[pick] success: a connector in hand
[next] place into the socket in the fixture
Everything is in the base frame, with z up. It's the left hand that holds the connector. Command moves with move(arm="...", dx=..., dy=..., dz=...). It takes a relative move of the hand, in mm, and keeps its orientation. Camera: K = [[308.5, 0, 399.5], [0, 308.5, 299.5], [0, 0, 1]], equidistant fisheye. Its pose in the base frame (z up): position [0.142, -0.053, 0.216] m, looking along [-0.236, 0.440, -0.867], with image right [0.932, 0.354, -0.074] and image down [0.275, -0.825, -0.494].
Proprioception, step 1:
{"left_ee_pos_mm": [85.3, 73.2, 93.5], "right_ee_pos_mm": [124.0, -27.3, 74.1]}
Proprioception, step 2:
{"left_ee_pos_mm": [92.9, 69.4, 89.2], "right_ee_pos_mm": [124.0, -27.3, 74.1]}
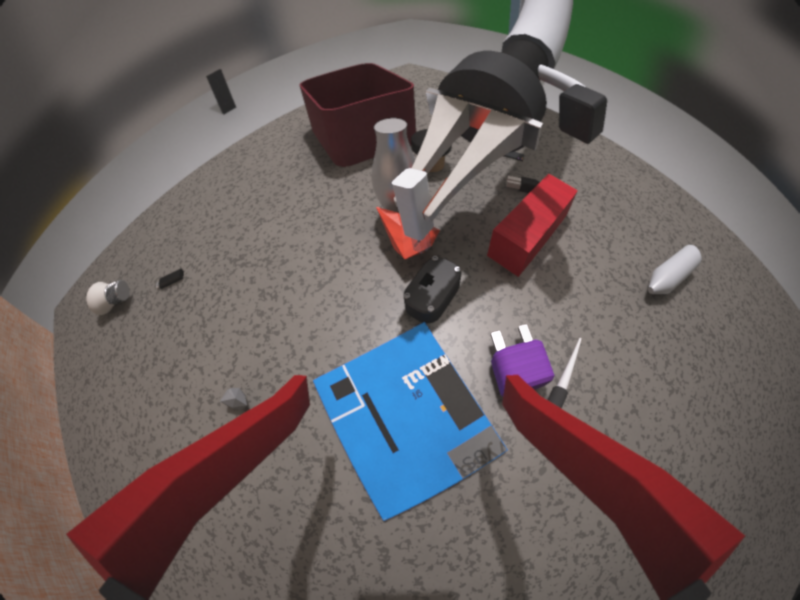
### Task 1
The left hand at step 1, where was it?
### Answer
[85.3, 73.2, 93.5]
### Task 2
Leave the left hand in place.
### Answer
move(arm="left", dx=0.0, dy=0.0, dz=0.0)
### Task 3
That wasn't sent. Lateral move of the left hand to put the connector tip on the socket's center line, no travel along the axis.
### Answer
move(arm="left", dx=3.3, dy=-1.0, dz=0.0)
